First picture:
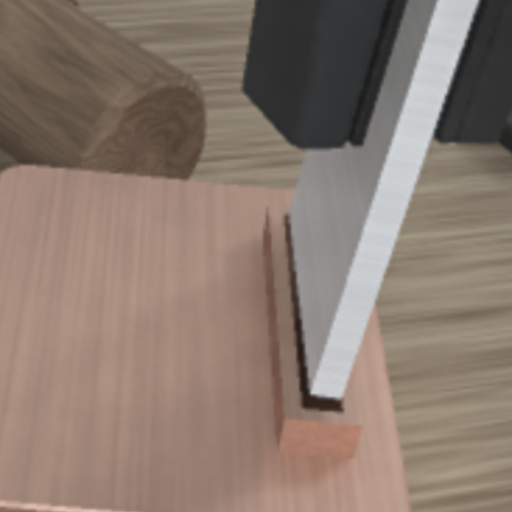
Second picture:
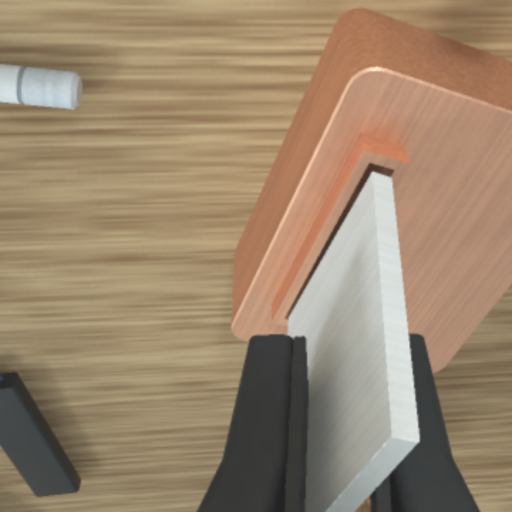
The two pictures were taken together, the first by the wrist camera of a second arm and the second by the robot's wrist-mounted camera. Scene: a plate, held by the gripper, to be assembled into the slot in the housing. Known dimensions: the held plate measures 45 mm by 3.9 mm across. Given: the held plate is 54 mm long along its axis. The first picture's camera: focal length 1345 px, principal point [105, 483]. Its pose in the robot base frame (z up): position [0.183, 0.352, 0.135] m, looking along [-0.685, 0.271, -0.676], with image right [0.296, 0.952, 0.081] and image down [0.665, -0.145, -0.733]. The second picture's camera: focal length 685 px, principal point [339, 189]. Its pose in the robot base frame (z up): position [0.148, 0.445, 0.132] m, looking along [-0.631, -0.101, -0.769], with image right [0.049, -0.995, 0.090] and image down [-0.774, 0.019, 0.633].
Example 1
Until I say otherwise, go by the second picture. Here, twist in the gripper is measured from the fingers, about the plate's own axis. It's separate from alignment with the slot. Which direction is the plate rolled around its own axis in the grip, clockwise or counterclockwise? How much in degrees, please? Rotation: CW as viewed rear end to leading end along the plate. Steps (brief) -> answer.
Across its leading end, its midline runs from [326, 250] to [344, 256]
Square in the fingers, that would run from [325, 253] to [345, 253]
So it's rolled about 23° clockwise
=> Clockwise, 23 degrees
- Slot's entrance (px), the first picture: [310, 303]
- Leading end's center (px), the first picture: [312, 298]
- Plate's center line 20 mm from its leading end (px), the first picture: [352, 167]
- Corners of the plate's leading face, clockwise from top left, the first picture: [288, 214], [314, 219], [340, 399], [309, 395]
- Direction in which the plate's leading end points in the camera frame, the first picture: [-0.16, 0.75, 0.65]
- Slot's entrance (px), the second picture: [334, 250]
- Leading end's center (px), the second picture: [335, 253]
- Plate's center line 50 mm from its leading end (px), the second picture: [336, 491]
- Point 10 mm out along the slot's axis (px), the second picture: [339, 286]
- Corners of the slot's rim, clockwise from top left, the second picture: [369, 162], [394, 169], [306, 323], [284, 318]
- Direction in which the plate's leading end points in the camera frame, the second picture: [-0.01, -0.64, 0.77]
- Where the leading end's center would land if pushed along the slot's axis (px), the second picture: [335, 250]
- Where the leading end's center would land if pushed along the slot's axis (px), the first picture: [311, 304]
